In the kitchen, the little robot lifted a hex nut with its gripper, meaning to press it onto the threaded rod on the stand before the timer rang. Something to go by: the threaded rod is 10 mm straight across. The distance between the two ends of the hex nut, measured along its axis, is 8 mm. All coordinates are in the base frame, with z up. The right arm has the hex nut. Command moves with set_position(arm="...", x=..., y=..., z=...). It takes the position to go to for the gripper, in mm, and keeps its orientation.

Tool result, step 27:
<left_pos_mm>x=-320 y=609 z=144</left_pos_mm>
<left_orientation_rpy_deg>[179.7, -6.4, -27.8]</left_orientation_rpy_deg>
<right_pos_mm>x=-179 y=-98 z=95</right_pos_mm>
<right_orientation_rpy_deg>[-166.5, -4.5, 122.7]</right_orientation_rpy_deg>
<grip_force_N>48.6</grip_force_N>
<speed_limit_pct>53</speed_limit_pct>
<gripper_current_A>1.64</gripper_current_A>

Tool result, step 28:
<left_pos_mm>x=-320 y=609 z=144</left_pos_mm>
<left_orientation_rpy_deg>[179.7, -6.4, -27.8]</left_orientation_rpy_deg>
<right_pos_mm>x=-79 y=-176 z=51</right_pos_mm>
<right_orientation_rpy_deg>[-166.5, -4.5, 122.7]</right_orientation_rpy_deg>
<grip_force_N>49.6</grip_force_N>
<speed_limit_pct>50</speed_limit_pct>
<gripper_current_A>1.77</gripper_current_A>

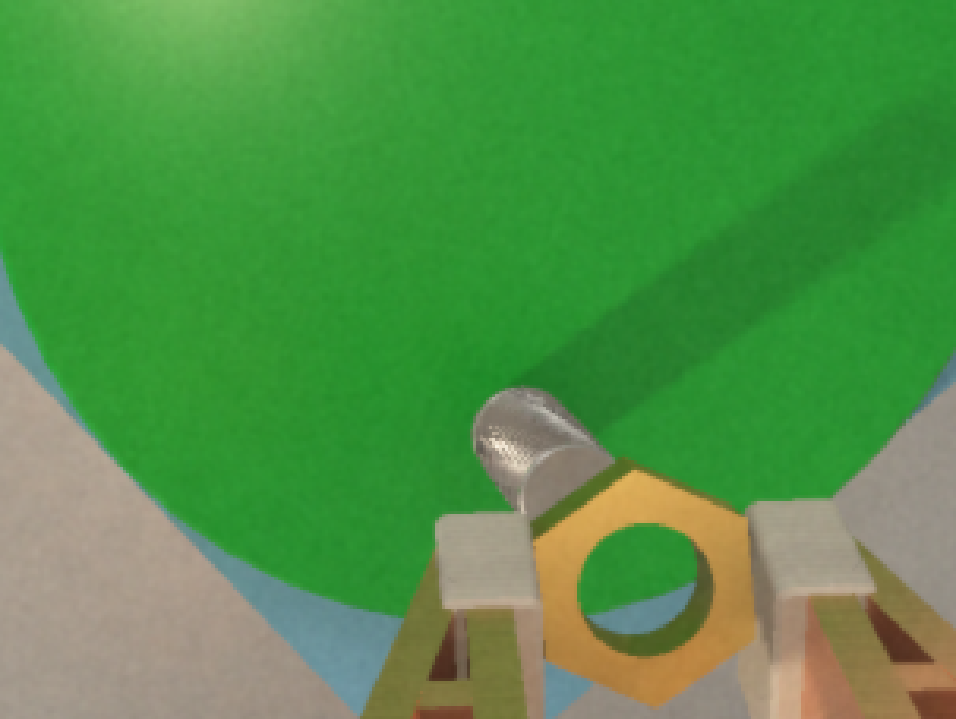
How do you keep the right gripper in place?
set_position(arm="right", x=-79, y=-176, z=51)
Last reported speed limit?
50%
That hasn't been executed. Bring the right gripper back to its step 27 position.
set_position(arm="right", x=-179, y=-98, z=95)
